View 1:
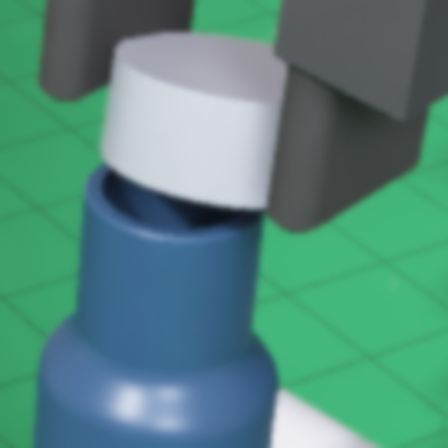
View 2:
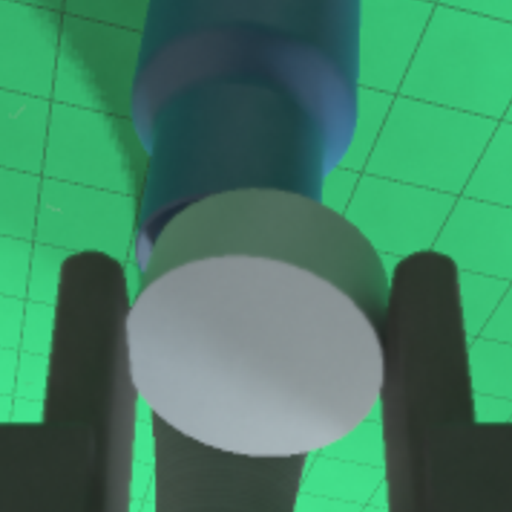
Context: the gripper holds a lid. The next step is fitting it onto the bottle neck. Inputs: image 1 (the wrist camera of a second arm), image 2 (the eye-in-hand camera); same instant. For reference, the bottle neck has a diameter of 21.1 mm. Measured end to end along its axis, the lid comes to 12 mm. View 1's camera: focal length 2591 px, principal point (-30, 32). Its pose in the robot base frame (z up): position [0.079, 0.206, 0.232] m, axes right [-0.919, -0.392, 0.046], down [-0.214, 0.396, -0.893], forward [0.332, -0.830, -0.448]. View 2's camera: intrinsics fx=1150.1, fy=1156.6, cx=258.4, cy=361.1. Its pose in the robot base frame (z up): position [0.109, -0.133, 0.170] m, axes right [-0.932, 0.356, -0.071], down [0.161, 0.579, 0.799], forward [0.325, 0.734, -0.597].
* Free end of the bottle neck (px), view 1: (175, 191)
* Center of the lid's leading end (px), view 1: (218, 168)
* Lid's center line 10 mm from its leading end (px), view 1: (232, 85)
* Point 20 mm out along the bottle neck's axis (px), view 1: (190, 37)
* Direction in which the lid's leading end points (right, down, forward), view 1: [-0.13, 0.96, 0.26]
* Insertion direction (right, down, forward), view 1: [-0.05, 0.89, 0.45]
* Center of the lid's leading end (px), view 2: (267, 291)
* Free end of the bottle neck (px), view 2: (226, 261)
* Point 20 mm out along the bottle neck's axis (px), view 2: (209, 406)
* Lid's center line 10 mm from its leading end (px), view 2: (254, 350)
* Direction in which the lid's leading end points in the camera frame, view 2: [0.14, -0.65, 0.74]
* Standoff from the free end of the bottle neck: 5 mm
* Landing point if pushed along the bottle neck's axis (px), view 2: (270, 258)
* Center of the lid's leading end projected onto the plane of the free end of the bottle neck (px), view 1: (214, 205)
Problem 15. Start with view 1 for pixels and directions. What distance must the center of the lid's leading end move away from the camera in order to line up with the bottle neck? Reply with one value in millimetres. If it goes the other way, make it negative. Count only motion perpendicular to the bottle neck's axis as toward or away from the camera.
2
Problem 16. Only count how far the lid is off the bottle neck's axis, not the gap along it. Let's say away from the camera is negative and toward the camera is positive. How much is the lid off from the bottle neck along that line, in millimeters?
+2 mm
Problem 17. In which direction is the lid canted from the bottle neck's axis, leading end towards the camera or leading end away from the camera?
Towards
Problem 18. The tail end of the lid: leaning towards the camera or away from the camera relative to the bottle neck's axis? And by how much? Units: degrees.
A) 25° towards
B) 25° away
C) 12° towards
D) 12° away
D
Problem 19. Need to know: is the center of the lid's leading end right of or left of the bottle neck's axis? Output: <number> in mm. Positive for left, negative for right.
-5
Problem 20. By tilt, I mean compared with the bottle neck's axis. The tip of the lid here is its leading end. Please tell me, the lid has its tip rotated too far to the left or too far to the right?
Too far to the left.
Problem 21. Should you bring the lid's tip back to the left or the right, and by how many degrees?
The right, 4°
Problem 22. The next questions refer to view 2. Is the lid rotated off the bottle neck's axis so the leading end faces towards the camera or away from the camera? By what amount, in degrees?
11° away
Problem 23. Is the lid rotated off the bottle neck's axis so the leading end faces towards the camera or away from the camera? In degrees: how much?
11° away
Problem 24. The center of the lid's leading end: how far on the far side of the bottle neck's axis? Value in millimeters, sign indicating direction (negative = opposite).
-1
